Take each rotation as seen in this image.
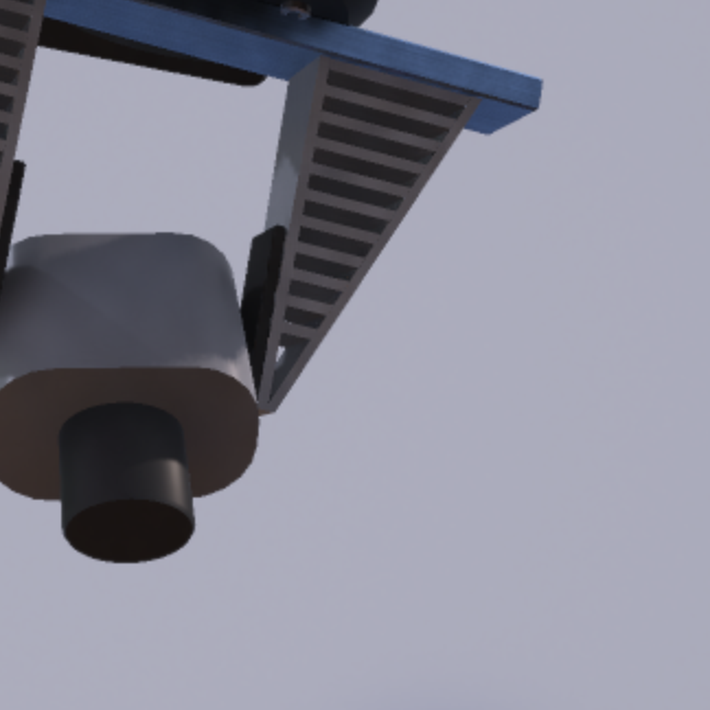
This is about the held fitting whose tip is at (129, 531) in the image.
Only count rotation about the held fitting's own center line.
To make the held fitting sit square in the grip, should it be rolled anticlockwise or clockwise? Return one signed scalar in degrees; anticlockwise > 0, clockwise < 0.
-17
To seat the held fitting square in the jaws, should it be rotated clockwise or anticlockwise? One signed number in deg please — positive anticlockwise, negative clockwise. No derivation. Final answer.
-17
